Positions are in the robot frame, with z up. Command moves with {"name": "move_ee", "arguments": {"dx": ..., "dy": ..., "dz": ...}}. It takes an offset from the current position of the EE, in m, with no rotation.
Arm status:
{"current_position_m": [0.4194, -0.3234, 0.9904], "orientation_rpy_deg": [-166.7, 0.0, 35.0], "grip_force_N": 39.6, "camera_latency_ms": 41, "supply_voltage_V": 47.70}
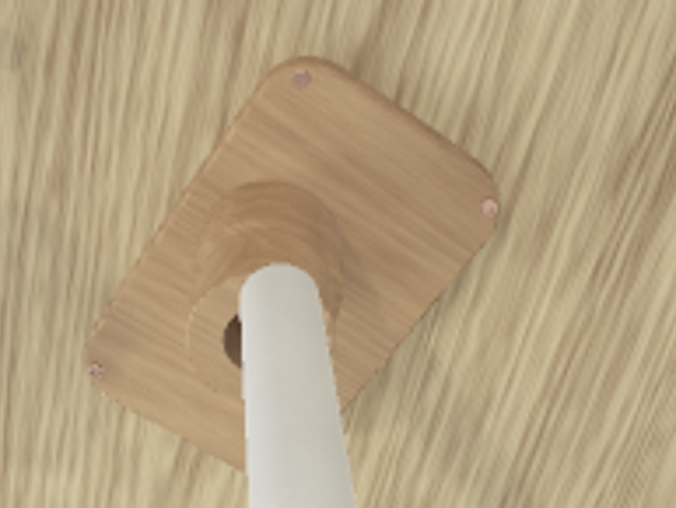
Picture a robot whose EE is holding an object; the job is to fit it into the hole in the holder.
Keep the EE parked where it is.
{"name": "move_ee", "arguments": {"dx": 0.0000, "dy": 0.0000, "dz": 0.0000}}
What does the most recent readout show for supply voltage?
47.70 V
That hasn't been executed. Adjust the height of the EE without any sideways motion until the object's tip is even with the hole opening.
{"name": "move_ee", "arguments": {"dx": 0.0000, "dy": 0.0000, "dz": -0.0139}}
